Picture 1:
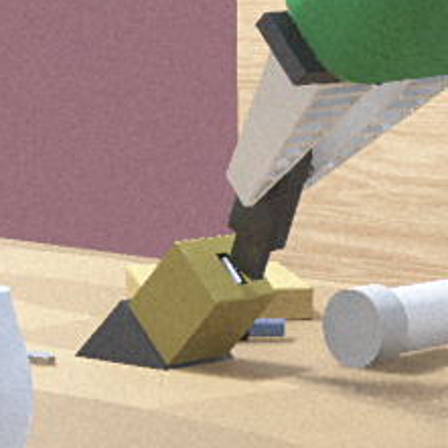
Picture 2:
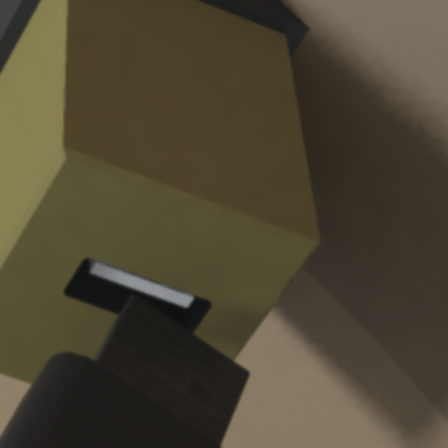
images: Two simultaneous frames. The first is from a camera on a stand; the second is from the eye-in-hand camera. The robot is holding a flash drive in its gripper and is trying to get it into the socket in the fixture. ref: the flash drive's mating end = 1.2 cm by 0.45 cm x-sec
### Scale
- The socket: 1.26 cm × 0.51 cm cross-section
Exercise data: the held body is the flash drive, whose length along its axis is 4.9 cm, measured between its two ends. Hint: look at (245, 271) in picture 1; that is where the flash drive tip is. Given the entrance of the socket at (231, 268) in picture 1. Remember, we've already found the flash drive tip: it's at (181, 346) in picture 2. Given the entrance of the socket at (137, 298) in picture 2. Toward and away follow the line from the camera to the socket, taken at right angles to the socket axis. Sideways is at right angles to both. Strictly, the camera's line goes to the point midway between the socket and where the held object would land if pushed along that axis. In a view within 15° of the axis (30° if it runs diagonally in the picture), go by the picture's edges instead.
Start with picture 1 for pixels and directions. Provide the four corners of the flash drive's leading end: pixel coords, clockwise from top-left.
(226, 262), (237, 260), (263, 279), (252, 281)

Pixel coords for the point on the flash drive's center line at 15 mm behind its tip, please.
(257, 228)

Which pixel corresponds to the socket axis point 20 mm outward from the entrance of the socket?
(265, 226)

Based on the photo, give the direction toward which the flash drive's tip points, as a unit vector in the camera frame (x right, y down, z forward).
[-0.28, 0.82, 0.50]

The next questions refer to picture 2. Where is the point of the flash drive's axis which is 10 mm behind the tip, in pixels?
(144, 424)

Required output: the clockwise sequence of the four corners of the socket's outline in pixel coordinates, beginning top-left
(85, 255), (214, 302), (188, 339), (60, 294)

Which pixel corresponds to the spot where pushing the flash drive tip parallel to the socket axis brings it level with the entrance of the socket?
(179, 313)

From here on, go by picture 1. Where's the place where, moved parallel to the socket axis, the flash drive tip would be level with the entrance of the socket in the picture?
(238, 279)

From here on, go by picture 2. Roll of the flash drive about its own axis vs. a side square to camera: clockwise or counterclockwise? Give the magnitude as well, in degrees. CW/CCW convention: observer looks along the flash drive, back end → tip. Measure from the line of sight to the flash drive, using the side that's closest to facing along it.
8° clockwise

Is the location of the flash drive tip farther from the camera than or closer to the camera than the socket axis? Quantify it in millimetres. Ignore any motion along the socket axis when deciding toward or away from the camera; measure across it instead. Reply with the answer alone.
2 mm farther

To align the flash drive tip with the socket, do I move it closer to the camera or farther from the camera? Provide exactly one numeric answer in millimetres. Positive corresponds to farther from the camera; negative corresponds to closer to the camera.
-2

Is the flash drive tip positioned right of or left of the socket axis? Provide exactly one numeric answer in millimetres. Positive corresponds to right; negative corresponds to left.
4

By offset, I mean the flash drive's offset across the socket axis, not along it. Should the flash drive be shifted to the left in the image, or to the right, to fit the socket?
It should be shifted to the left.

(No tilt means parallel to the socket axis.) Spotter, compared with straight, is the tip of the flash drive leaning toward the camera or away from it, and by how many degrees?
Away from the camera, 7°

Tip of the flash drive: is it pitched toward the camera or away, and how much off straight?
Away, 7°

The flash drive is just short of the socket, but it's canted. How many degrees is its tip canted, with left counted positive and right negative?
-20°

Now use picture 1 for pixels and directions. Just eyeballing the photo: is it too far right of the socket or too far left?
It's too far right.

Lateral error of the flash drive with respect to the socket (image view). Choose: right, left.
Right
